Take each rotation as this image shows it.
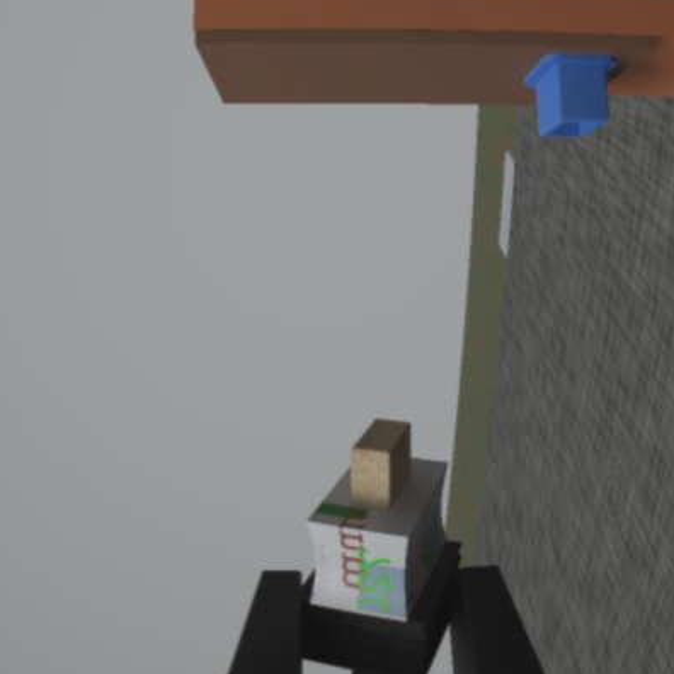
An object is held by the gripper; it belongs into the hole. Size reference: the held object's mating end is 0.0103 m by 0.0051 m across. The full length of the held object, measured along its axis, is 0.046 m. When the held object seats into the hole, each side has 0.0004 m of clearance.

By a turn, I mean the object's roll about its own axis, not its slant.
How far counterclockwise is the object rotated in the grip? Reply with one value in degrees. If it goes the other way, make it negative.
-21
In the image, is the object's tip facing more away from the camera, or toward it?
Toward
